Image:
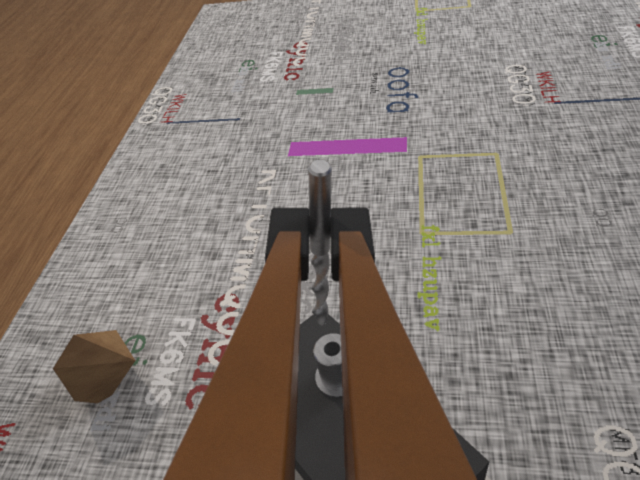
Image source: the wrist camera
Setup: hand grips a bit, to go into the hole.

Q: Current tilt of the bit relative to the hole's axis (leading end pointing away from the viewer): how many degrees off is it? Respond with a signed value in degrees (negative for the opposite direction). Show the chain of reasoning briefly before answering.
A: If it were straight, the bit would be seen about 36° from end-on
It's seen about 30° from end-on
Its top leans 36 - 30 = 6° toward the viewer, so its leading end points away from the viewer
Answer: 6
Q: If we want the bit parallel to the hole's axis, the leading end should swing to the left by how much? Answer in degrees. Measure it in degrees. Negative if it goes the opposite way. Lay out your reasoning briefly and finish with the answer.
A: Leading end at [320, 319]
50 mm back along its center line: [320, 229]
If it were straight, that would be at [296, 218]
The difference has a component of 20.1 px to the right
At about 3.52 px/mm, that's 20.1 / 3.52 = 5.7 mm
Its top leans asin(5.7 / 50) = 7° that way, so its leading end points to the left
Answer: -7
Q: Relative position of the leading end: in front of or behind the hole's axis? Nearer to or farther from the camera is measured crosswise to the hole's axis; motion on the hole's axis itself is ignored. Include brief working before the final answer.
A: Leading end at [320, 319], hole at [332, 348]
Gap along the axis ≈ 15.2 mm
Pushed straight in, it lands at [325, 342]
Its miss has a component of 7.6 px away from the viewer
Scale that way ≈ 2.29 px/mm
Offset = 7.6 / 2.29 = 3.3 mm
Answer: Behind
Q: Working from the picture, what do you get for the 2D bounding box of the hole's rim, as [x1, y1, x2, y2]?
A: [323, 341, 340, 356]
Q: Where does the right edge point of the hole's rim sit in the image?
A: [340, 346]
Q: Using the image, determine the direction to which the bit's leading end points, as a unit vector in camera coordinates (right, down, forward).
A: [0.00, 0.62, 0.78]
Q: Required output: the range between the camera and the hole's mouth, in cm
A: 20.1 cm
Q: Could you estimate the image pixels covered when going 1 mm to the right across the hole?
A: 2.7
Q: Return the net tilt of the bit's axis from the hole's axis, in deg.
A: 9°
